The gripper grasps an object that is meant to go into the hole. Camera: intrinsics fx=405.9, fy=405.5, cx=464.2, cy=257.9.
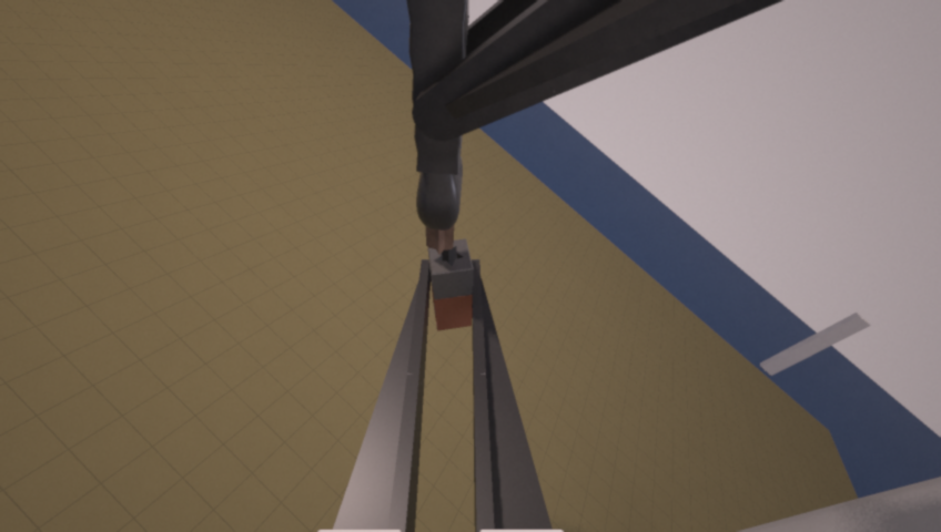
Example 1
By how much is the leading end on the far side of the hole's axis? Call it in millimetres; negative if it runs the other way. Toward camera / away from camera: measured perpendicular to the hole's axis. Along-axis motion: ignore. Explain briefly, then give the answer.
Leading end at x=440, y=245, hole at x=449, y=255
Gap along the axis ≈ 4.6 mm
Pushed straight in, it lands at x=440, y=255
Its miss has a component of 0.5 px farther from the camera
Scale that way ≈ 2.41 px/mm
Offset = 0.5 / 2.41 = 0.2 mm
Answer: 0.2

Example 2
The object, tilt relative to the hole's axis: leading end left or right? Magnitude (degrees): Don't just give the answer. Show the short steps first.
Leading end at x=440, y=245
50 mm back along its center line: x=440, y=98
If it were straight, that would be at x=430, y=86
The difference has a component of 9.5 px right
At about 4.81 px/mm, that's 9.5 / 4.81 = 2.0 mm
Its back end leans asin(2.0 / 50) = 2° that way, so its leading end points left
Answer: 2 degrees left

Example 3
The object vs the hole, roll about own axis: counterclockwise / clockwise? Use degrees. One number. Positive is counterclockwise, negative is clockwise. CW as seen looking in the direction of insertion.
-13

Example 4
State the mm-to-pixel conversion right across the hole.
3.2

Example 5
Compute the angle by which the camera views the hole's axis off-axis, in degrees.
41

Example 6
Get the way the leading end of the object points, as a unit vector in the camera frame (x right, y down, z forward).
[-0.05, 0.58, 0.81]

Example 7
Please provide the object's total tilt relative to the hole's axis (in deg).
6
